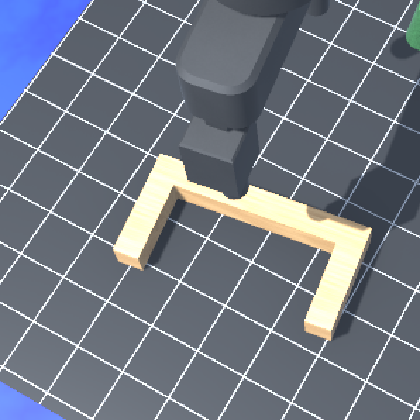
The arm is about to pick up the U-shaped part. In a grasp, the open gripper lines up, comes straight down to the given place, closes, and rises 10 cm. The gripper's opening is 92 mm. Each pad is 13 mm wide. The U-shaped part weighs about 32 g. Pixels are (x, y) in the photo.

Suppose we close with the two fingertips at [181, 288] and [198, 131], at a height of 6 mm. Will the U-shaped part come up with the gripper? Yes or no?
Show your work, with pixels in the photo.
Way in: clear.
The fingers overlap it by 11 mm from their tips.
Width at the pads: 14 mm
Once gripped, the pads press on it about 10° from head-on.
Weight: about 32 g
Center of mass: [250, 228], 43 mm horizontally from the middle of where it's gripped
The pads can hold that.
Answer: Yes
